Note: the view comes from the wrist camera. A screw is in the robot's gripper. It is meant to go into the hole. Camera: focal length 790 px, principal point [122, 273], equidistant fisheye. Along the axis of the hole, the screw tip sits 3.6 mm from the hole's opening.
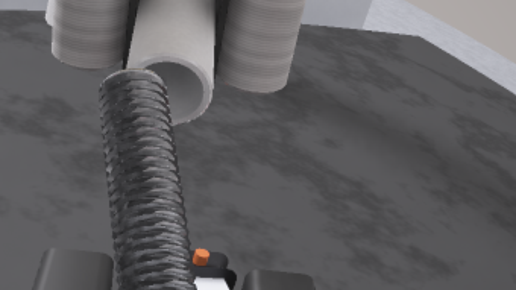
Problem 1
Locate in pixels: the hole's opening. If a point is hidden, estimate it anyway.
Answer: [167, 91]
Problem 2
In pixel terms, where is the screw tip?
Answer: [131, 88]
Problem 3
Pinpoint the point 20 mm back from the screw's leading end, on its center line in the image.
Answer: [147, 207]
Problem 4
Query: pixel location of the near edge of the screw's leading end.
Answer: [136, 66]
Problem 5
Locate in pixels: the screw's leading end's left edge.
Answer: [98, 89]
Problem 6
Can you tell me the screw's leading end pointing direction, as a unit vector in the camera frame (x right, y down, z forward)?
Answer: [-0.09, -0.90, 0.43]
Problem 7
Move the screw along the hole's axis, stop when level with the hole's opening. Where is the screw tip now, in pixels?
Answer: [134, 74]
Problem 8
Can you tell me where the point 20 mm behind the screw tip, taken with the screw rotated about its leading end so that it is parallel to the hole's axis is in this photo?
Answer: [116, 180]
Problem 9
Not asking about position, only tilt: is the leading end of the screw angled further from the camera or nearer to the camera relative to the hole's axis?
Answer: nearer
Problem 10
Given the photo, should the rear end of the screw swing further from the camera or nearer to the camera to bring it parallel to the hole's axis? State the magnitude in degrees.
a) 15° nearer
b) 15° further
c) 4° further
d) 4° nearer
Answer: a
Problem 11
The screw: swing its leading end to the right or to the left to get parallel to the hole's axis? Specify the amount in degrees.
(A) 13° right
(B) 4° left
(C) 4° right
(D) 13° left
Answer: A
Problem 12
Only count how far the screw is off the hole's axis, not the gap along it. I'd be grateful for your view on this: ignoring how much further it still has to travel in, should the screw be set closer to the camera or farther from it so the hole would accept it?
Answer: farther
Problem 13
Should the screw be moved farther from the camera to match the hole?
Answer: Yes
